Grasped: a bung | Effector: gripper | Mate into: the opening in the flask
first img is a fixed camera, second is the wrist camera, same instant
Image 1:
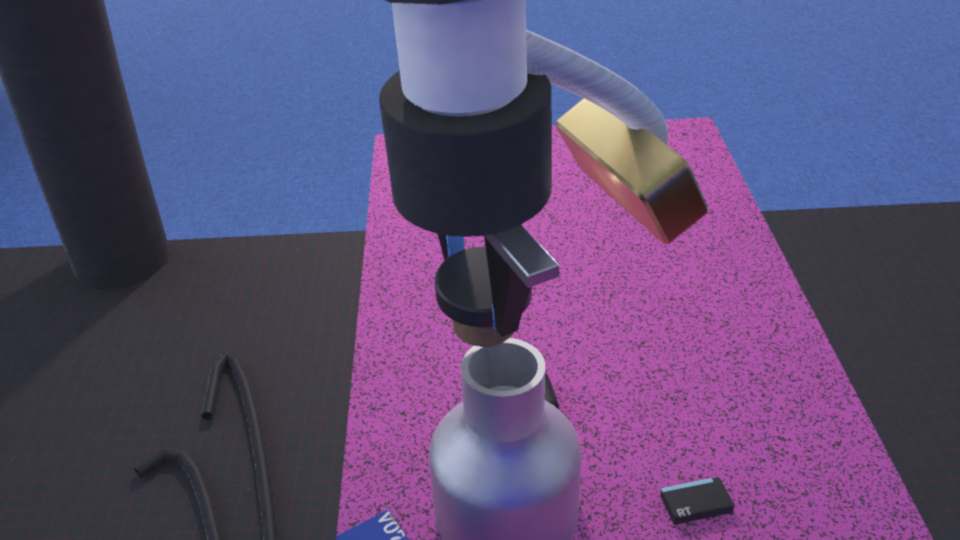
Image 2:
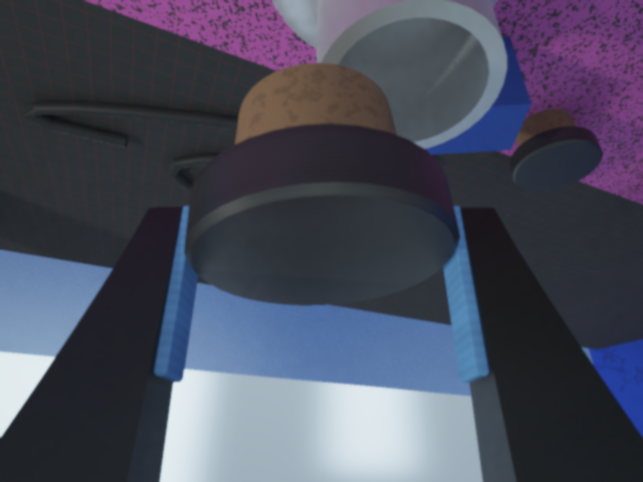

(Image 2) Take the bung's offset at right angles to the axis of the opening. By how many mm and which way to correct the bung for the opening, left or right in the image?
17.9 mm right
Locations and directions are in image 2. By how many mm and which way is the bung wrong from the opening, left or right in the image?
17.9 mm left
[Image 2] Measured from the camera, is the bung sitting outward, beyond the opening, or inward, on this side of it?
Inward
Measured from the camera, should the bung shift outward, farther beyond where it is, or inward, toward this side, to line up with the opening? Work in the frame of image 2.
Outward
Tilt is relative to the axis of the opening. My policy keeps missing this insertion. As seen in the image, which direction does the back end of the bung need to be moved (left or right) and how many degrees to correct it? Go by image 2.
Left, 4 degrees
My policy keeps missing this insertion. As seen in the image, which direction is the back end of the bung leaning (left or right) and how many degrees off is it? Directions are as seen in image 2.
Right, 4 degrees
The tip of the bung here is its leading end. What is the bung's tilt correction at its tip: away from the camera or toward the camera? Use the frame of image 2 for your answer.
The tip needs 2° away from the camera.
